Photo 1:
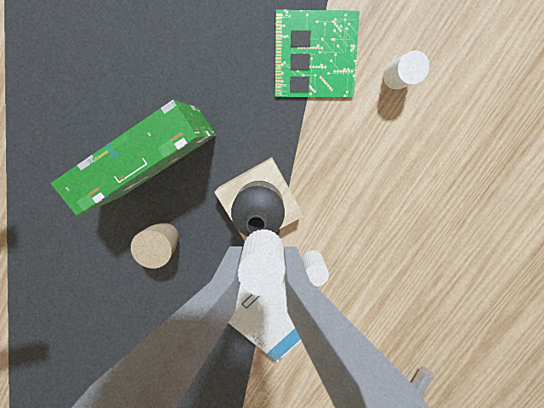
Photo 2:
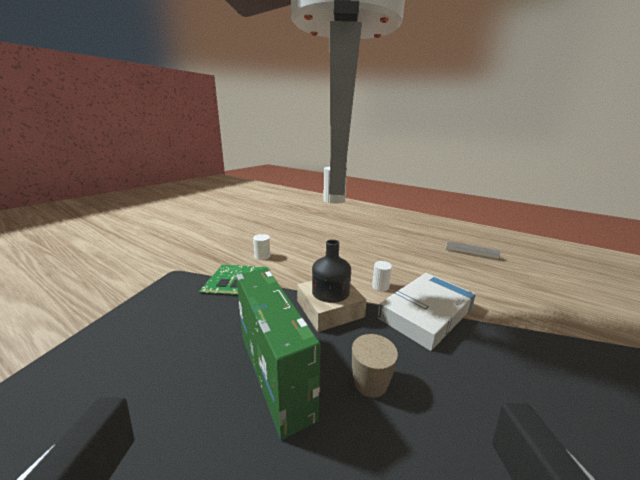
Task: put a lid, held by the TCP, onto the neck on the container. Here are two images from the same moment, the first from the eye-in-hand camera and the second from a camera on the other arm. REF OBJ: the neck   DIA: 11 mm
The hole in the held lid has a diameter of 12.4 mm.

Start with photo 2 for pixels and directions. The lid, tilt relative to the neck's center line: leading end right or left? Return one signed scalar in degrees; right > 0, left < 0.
+0.9
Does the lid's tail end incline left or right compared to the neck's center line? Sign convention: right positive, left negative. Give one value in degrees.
-0.9
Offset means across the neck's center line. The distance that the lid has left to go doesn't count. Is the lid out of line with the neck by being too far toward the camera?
No
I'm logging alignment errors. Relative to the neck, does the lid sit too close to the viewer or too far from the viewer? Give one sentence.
It sits too far from the viewer.
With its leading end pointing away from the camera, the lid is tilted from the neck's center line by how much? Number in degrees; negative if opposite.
-0.2
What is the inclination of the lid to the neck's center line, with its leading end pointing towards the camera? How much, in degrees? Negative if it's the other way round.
+0.2
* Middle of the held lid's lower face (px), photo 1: (263, 248)
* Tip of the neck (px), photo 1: (256, 225)
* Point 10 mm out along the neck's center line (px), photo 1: (255, 231)
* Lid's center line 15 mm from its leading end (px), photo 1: (262, 262)
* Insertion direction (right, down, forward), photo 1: [0.00, -0.24, 0.97]
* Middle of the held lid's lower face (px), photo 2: (334, 200)
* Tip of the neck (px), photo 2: (332, 241)
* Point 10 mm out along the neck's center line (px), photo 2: (333, 230)
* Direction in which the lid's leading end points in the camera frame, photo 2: [-0.02, 0.93, 0.37]
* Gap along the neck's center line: 33.1 mm
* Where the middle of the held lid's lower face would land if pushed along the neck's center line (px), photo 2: (333, 239)
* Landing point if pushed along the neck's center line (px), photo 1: (265, 225)
